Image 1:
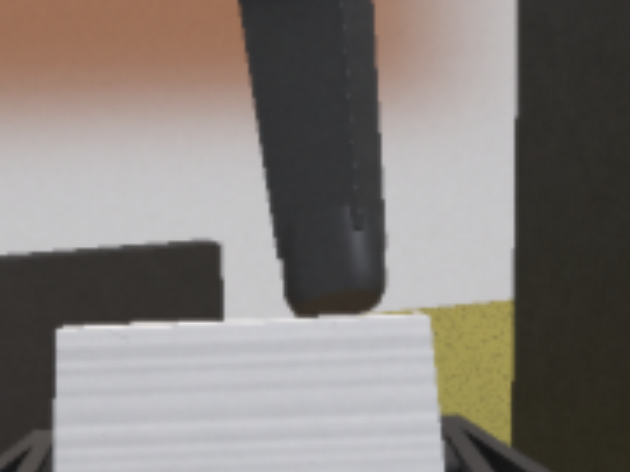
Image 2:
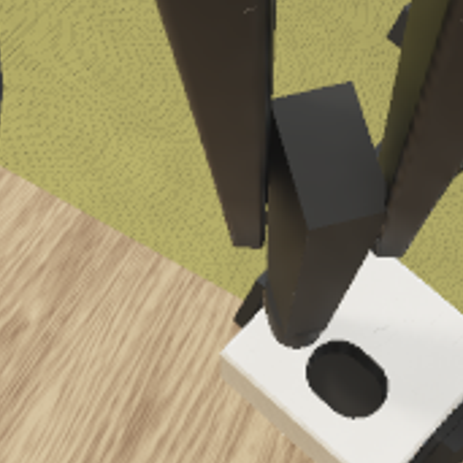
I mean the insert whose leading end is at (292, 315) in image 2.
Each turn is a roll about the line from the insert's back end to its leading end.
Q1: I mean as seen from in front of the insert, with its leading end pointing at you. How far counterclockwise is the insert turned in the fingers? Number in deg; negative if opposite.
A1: -19
